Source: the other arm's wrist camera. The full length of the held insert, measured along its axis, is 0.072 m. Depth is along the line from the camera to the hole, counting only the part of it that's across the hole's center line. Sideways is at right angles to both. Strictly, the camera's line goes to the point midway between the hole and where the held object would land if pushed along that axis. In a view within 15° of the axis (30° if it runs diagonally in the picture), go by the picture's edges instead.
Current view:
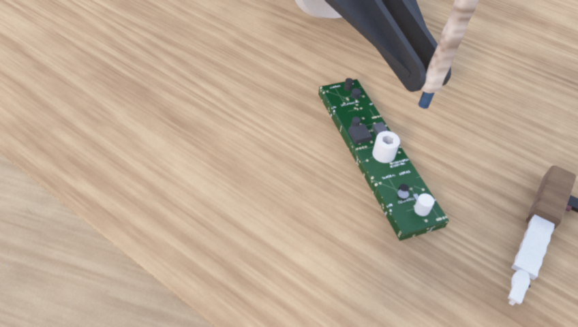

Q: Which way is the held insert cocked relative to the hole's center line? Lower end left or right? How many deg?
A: left, 3°
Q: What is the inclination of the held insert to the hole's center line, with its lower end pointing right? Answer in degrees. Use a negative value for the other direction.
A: -3
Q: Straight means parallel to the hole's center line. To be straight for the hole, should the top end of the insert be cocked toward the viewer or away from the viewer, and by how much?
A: Toward the viewer, 15°
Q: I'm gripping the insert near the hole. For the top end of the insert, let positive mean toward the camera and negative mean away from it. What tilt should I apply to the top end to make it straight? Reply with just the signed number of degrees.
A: 15
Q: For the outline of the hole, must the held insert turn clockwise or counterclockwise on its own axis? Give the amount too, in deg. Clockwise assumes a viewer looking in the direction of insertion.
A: Hard to tell from this view: somewhere between 27° clockwise and 2° counterclockwise. A closer look or another angle would help.
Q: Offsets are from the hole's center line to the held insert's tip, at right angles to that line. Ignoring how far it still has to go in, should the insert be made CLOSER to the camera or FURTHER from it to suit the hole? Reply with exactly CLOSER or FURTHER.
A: CLOSER
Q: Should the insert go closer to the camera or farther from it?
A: Closer
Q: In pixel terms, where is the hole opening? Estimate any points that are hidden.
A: (388, 139)
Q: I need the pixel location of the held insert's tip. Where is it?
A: (422, 106)
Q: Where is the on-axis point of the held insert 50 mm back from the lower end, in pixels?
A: (463, 8)
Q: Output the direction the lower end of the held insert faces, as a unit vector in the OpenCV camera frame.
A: [-0.17, 0.77, 0.61]
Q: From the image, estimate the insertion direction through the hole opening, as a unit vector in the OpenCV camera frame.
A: [-0.04, 0.63, 0.77]
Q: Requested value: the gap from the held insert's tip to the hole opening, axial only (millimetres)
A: 7 mm
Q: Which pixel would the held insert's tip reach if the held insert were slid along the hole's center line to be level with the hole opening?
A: (419, 116)
